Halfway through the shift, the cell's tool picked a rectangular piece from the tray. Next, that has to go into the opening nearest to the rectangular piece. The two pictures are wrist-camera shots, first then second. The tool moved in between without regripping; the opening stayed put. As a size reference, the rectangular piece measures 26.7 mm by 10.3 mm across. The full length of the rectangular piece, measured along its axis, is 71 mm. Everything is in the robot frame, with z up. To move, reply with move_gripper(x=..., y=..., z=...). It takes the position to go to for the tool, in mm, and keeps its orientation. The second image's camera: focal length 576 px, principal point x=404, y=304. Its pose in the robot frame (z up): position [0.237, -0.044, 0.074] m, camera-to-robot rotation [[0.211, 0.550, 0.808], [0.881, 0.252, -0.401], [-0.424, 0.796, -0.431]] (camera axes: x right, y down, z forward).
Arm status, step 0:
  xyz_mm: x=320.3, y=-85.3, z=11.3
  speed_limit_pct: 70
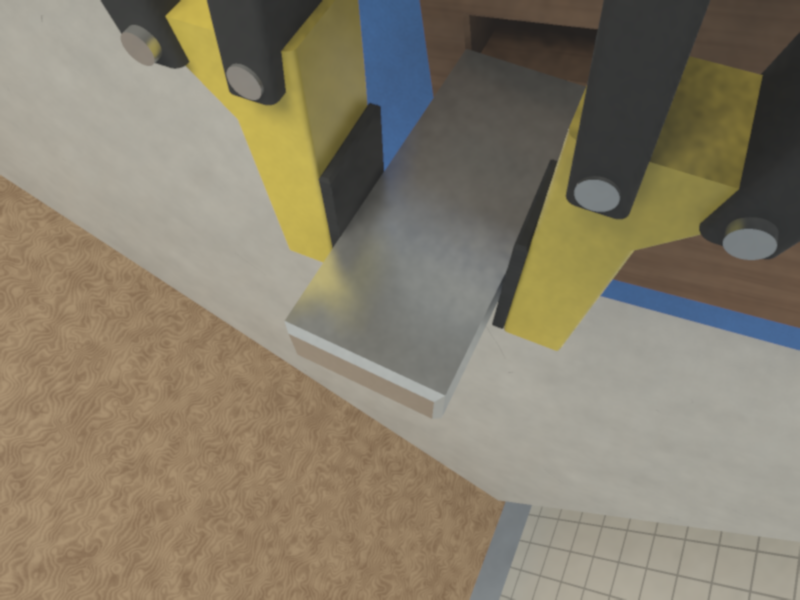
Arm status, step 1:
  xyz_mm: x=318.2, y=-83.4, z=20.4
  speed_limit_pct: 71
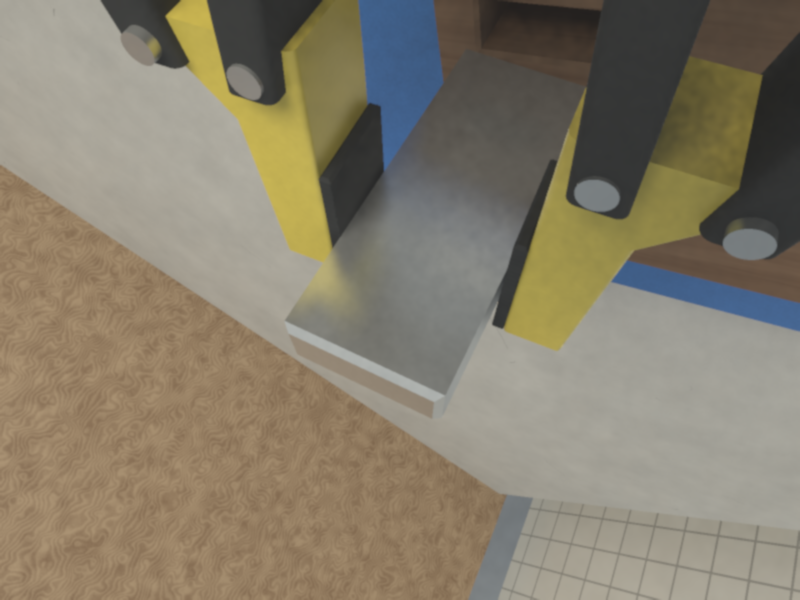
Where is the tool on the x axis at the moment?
318.2
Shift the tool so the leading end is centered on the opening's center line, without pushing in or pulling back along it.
move_gripper(x=312.9, y=-83.1, z=20.4)
